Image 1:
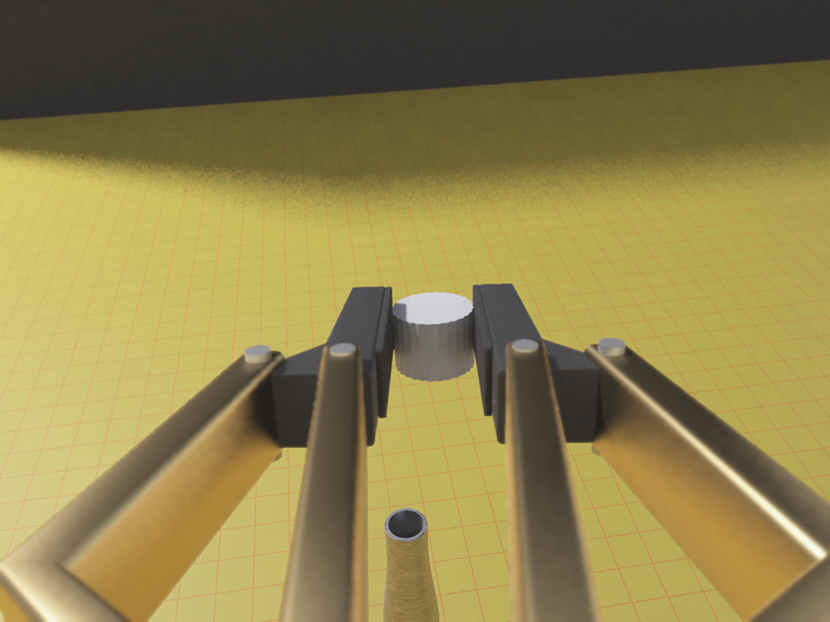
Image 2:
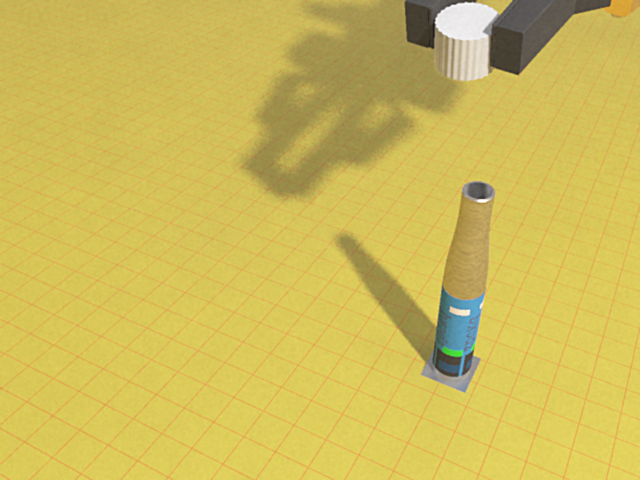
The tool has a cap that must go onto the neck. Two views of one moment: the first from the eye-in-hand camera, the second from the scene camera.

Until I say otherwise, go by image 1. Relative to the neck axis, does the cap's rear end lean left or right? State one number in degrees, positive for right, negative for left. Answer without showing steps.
-1
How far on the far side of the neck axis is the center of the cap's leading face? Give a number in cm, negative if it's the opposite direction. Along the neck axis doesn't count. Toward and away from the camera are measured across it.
0.5
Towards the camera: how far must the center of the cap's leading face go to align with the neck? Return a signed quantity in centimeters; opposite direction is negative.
0.5
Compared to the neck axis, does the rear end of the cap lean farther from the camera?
yes
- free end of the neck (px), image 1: [405, 523]
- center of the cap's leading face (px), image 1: [434, 362]
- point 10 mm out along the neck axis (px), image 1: [404, 497]
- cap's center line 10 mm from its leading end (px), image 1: [433, 324]
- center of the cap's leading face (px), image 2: [465, 61]
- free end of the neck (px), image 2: [478, 190]
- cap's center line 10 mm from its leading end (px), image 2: [467, 33]
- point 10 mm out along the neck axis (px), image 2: [482, 168]
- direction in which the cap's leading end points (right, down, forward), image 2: [0.10, 0.64, 0.77]
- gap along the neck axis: 5.0 cm
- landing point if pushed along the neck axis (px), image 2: [450, 189]
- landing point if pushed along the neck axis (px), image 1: [438, 509]
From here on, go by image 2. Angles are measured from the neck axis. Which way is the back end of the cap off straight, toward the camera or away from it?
Toward the camera, by 9°.
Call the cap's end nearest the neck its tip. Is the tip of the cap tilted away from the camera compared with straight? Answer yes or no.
yes
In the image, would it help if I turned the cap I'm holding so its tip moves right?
No
